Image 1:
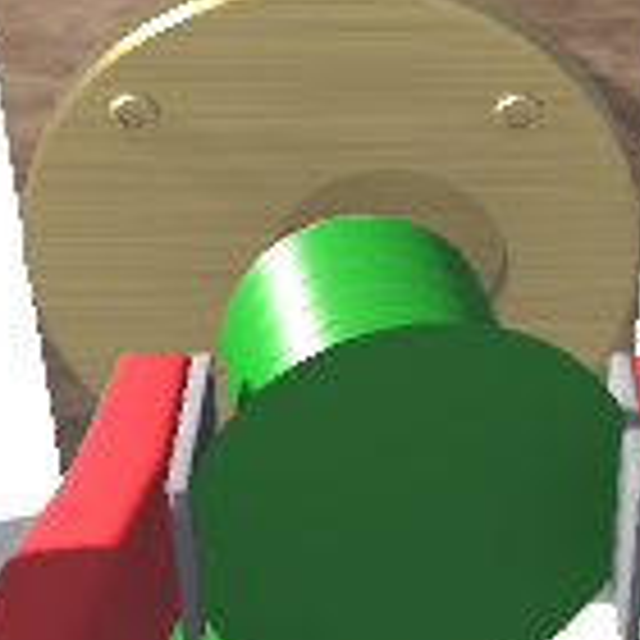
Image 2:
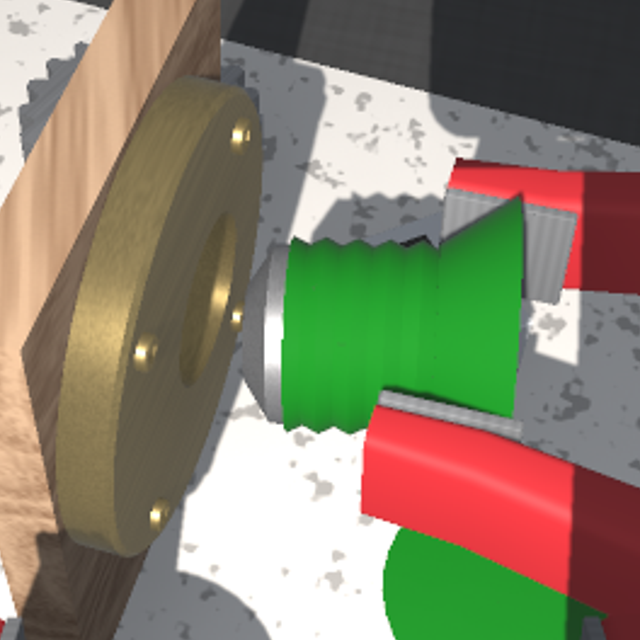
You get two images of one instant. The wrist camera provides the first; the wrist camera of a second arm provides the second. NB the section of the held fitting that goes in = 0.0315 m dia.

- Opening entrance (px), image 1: x=390, y=271
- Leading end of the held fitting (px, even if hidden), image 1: x=346, y=306
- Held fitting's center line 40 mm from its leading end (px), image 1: x=406, y=490
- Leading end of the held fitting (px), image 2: x=248, y=333
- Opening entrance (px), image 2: x=208, y=300
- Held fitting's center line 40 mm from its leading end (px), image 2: x=475, y=342
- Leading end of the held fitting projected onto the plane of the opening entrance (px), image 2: x=198, y=320
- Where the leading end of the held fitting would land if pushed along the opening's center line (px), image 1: x=348, y=266

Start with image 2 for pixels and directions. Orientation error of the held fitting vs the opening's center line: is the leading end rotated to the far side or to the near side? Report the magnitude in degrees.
Near side, 3.5°

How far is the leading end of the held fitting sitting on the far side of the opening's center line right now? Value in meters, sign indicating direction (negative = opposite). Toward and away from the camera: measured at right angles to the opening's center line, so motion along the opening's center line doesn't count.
-0.0042

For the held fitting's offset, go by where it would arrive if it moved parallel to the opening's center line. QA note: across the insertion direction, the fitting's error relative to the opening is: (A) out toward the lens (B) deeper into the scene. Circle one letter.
A
